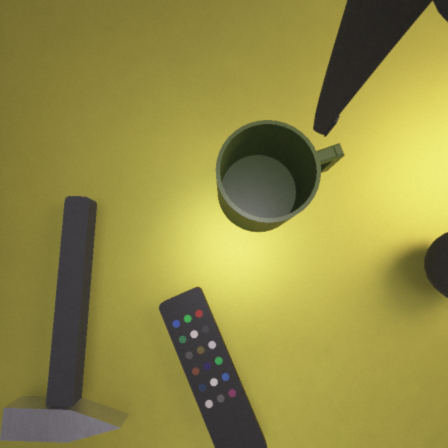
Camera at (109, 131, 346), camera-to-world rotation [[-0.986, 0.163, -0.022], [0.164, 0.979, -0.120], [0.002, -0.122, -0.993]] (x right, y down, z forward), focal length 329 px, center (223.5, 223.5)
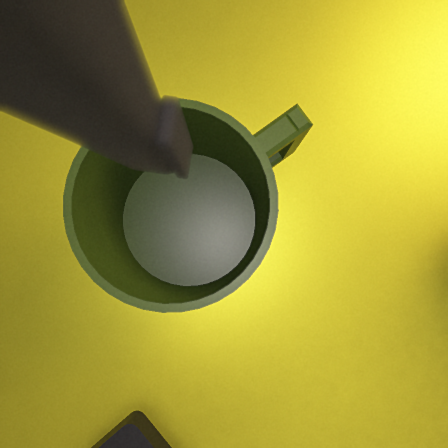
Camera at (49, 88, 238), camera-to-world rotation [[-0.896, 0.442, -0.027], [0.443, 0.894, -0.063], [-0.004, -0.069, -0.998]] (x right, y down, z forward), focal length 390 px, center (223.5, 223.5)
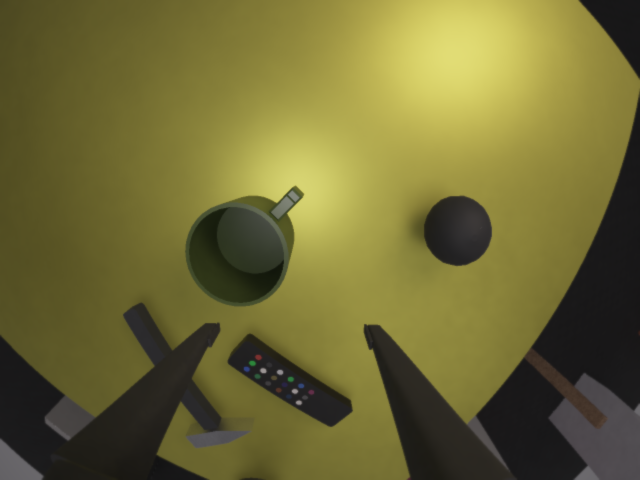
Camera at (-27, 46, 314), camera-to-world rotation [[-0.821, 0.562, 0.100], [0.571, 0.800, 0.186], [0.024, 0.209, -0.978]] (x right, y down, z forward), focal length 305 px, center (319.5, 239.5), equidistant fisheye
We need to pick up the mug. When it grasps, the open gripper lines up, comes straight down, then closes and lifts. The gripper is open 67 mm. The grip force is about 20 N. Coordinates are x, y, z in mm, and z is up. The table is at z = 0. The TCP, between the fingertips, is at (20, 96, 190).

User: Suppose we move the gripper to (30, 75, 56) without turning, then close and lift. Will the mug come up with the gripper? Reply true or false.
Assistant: true

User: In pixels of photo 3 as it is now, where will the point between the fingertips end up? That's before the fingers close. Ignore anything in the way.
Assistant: (277, 242)

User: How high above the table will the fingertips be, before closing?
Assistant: 56 mm

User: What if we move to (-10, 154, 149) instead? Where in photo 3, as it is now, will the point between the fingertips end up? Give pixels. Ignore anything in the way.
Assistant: (388, 337)

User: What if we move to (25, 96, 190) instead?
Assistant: (282, 333)
